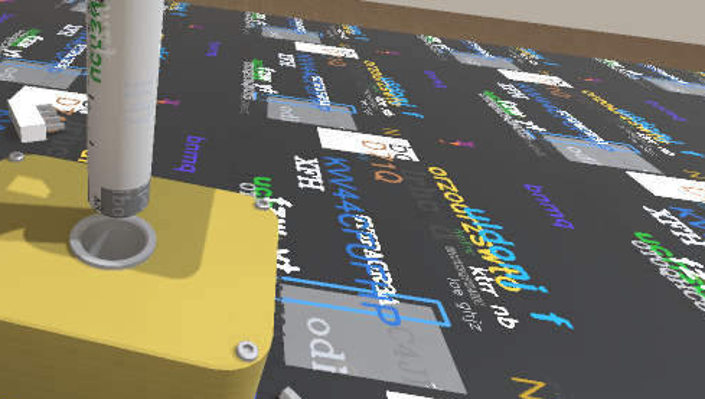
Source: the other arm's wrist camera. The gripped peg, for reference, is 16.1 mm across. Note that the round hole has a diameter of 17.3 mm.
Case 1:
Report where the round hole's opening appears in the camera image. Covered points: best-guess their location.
x=113, y=236
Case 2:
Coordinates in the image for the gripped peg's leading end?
x=118, y=204
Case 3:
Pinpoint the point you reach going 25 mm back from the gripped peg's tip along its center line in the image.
x=121, y=119
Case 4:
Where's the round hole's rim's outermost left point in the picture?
x=80, y=236
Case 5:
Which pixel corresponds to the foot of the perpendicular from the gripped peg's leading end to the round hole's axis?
x=114, y=217
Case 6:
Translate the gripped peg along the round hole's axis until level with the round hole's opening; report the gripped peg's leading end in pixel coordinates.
x=117, y=223
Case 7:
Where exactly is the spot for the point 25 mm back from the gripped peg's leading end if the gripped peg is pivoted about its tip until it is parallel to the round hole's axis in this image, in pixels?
x=121, y=119
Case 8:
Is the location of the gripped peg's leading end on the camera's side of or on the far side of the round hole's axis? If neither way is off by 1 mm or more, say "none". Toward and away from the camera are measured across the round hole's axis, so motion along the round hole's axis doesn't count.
Far side
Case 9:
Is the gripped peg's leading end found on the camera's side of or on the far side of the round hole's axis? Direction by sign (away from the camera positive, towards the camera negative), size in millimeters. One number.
5.9
